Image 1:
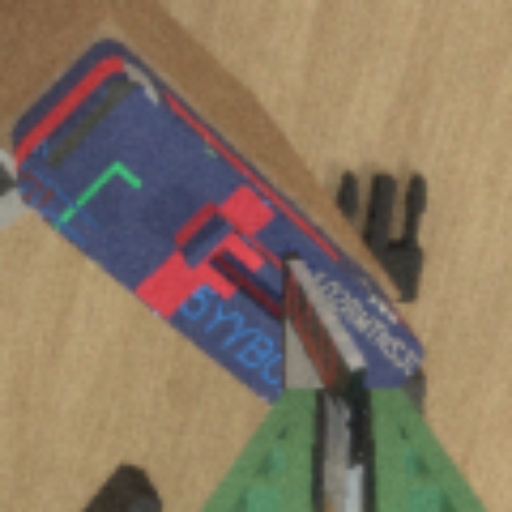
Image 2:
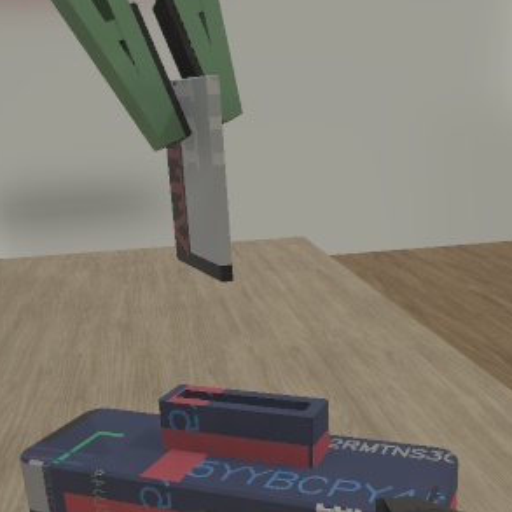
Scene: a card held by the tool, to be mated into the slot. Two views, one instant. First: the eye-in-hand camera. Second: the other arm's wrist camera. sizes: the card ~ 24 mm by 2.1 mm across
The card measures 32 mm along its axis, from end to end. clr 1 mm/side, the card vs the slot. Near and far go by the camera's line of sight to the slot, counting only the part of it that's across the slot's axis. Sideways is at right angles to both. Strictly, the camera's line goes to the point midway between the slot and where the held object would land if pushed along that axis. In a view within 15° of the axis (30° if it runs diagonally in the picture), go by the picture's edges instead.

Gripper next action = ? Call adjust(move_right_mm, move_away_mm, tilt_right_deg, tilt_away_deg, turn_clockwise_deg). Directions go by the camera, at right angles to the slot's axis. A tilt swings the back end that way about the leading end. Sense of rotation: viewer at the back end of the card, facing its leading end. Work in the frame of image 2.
adjust(5.2, -6.6, 0, 0, -43)

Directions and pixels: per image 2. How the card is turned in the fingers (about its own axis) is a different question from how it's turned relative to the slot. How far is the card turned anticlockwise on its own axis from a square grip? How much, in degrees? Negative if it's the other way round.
-2
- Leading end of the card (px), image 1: [288, 326]
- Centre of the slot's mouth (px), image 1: [268, 300]
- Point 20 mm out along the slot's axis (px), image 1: [299, 360]
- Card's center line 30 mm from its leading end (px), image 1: [350, 440]
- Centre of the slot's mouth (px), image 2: [242, 399]
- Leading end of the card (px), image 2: [203, 269]
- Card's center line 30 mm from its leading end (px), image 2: [188, 91]
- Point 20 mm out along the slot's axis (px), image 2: [234, 293]
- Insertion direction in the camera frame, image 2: [0.04, 0.93, 0.36]
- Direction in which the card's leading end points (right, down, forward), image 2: [0.04, 0.93, 0.36]
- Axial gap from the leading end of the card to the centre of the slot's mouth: 23 mm
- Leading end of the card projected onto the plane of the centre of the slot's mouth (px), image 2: [213, 389]
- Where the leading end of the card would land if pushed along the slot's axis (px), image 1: [252, 257]

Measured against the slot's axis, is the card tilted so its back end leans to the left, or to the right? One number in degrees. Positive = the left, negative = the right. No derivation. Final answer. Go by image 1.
0
